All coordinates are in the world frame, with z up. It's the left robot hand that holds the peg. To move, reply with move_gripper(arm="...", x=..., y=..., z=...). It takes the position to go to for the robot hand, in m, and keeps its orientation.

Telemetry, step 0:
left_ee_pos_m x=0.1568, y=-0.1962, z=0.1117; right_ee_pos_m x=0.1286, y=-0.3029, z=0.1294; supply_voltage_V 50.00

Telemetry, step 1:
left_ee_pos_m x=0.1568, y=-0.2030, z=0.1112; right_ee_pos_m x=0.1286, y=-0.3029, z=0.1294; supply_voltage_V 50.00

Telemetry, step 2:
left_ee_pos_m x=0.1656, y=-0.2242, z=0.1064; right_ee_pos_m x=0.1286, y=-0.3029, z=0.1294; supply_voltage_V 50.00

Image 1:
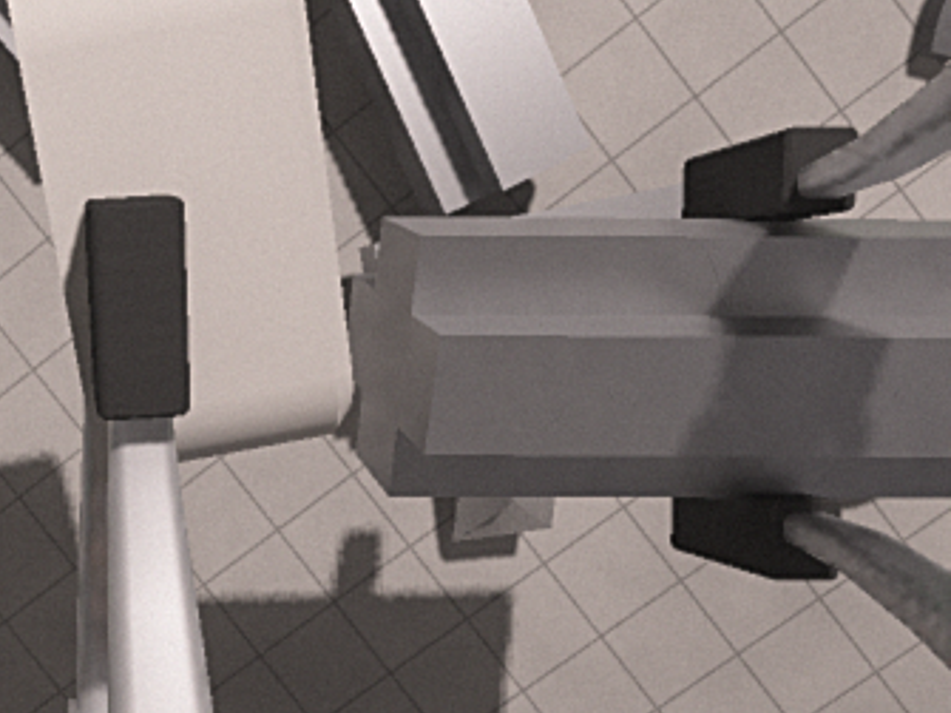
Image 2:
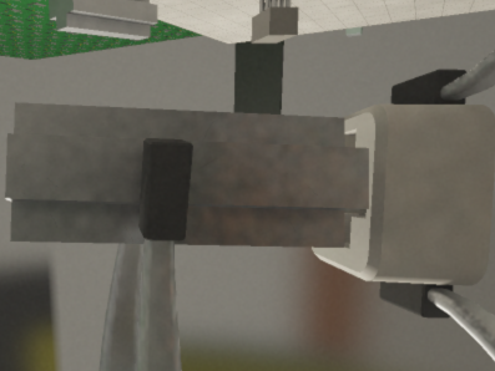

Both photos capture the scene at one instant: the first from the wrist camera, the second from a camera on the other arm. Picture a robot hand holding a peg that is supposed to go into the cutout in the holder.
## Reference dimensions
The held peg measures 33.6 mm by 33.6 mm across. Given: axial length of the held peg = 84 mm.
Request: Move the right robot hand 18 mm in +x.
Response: move_gripper(arm="right", x=0.1466, y=-0.3029, z=0.1294)
